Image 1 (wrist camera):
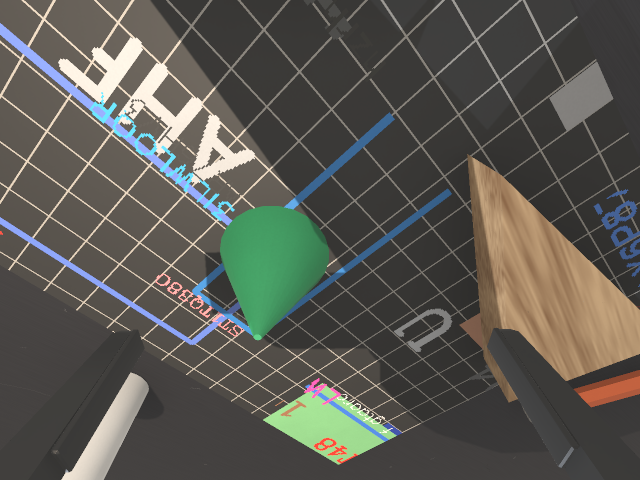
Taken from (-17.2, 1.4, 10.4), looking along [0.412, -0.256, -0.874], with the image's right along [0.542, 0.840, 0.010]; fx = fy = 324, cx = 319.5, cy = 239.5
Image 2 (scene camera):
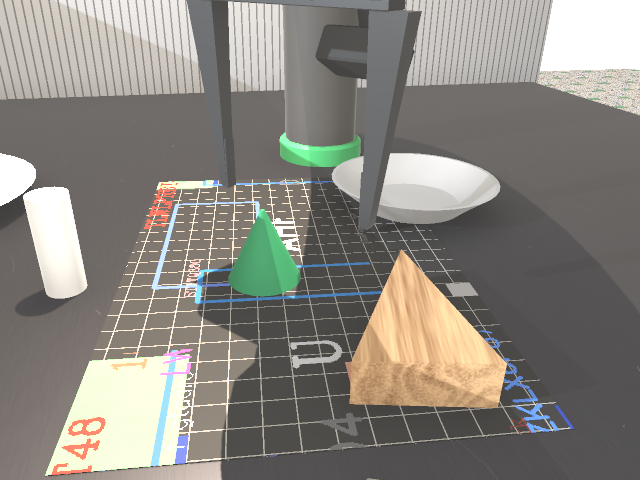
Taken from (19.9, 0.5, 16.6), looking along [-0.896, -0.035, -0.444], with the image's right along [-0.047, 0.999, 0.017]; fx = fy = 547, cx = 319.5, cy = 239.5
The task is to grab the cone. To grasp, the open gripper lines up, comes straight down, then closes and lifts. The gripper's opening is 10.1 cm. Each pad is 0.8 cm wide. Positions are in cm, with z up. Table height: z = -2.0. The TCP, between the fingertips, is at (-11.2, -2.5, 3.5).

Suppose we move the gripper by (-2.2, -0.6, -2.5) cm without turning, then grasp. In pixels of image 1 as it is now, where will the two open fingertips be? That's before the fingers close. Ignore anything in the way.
(114, 248) and (416, 247)

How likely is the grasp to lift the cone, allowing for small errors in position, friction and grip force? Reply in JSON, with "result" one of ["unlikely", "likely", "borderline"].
{"result": "unlikely"}
